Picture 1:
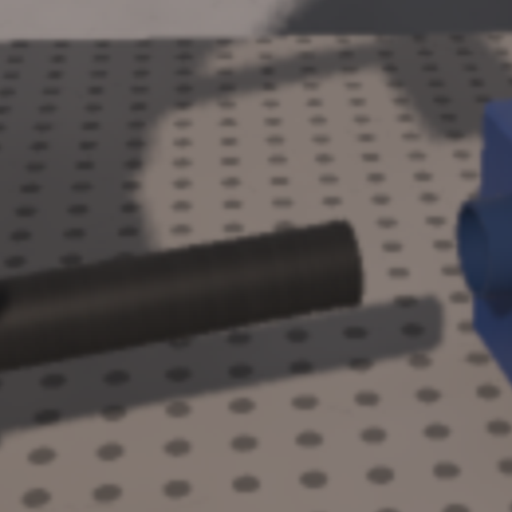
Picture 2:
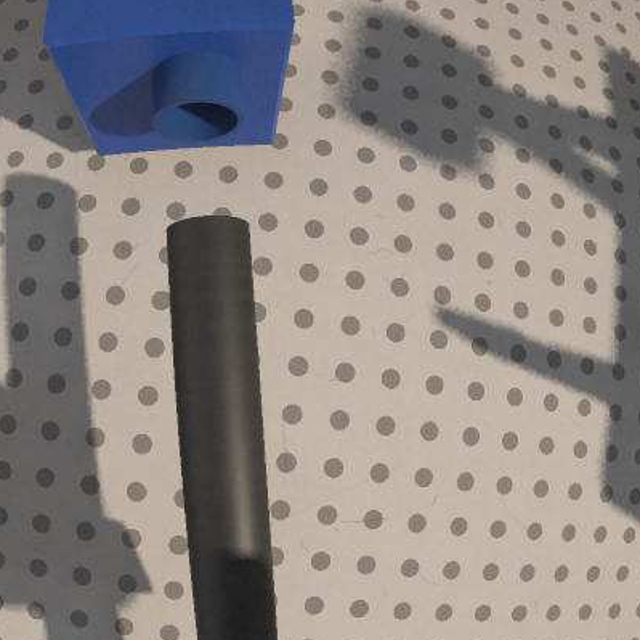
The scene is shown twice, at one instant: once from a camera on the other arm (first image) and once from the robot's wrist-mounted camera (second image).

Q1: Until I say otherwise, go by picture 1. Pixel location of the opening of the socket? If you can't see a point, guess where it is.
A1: (472, 249)
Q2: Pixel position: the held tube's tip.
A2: (351, 262)
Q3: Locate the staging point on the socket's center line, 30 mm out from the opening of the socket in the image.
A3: (323, 269)
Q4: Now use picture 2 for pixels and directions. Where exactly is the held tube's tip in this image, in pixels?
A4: (207, 228)
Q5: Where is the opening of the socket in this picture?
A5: (198, 122)
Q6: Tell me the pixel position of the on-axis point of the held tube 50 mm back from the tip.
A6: (224, 483)
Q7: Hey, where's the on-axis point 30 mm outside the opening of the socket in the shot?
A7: (203, 254)
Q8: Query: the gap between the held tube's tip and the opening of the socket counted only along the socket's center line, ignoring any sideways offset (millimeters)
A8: 25.0 mm
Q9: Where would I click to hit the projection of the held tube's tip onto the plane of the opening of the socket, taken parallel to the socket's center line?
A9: (203, 118)
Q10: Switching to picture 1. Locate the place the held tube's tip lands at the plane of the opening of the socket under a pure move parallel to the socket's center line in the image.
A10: (474, 245)
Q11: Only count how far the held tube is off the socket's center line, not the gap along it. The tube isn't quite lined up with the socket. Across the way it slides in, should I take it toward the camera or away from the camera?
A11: away
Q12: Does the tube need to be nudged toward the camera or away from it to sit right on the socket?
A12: Away from it
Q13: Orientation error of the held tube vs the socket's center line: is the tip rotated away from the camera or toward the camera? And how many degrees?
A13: Toward, 1°
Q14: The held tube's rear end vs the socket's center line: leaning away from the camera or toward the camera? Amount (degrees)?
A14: Away, 1°
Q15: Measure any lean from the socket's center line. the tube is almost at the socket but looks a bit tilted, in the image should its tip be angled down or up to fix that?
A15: its tip should be angled down.
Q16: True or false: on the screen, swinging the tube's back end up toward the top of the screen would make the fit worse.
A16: False
